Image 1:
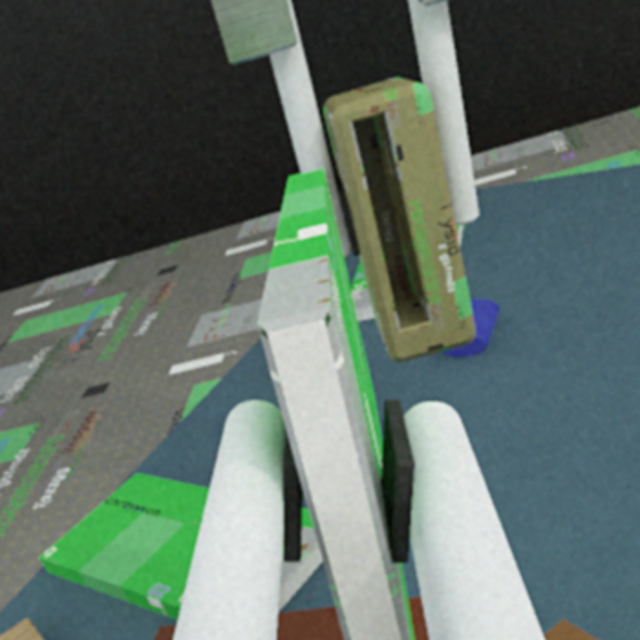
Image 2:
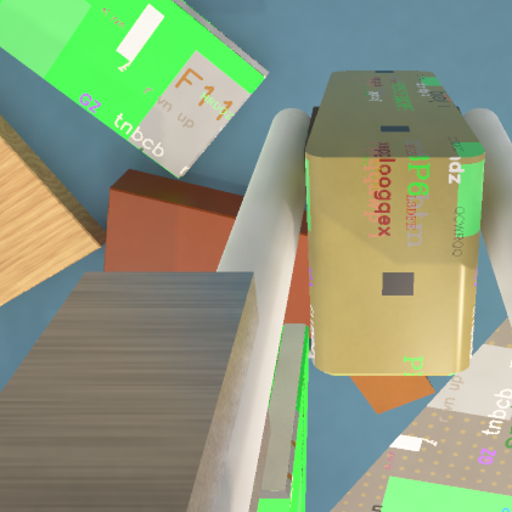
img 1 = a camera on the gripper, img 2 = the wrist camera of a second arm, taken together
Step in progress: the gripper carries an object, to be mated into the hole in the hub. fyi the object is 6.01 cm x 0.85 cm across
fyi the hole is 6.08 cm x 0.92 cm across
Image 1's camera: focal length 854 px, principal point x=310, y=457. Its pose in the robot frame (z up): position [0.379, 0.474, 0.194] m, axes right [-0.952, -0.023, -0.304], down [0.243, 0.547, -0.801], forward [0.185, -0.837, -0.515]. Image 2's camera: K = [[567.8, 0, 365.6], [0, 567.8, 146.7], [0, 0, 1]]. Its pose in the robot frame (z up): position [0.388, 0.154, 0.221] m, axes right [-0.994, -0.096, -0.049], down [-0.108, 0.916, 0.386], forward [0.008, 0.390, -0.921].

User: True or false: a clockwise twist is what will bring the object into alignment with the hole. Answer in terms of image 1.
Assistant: False
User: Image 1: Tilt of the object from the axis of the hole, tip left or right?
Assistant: right
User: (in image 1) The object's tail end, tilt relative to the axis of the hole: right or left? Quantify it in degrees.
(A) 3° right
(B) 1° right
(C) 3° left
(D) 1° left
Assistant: C
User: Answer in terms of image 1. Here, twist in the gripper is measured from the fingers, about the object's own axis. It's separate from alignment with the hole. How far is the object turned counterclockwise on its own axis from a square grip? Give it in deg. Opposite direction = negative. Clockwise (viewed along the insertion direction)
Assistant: +14
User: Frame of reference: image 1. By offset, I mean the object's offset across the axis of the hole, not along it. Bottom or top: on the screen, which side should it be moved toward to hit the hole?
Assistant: top
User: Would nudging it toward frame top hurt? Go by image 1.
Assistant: No
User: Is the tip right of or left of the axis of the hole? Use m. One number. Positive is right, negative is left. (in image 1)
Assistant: -0.0194
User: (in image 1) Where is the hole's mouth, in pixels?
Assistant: x=393, y=227
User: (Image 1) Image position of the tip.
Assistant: x=334, y=291
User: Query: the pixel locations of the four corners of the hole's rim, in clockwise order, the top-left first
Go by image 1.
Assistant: x=352, y=123, x=385, y=113, x=430, y=321, x=400, y=329
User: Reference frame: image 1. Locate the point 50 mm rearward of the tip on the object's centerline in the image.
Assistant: x=338, y=355
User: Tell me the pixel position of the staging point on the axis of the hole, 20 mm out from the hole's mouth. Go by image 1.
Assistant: x=403, y=242
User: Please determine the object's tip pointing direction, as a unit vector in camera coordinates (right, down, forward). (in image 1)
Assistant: [0.01, -0.43, 0.90]
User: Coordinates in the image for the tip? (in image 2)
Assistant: x=284, y=392
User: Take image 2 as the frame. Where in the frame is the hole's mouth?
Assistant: x=368, y=277
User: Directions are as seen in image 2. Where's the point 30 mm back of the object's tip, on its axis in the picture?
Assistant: x=283, y=486
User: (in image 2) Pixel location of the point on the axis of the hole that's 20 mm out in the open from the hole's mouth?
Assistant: x=368, y=351
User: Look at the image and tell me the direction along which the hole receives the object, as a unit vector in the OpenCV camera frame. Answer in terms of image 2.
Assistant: [0.00, -0.96, -0.29]
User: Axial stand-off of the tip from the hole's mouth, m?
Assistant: 0.0348 m
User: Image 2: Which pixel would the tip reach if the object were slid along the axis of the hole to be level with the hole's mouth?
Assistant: x=278, y=269
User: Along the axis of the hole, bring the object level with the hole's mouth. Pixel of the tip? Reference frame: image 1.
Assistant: x=326, y=260
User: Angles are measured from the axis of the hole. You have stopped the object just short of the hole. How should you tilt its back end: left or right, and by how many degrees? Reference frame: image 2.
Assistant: Right, 3°
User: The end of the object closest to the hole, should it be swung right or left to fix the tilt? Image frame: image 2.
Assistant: It should be swung left.
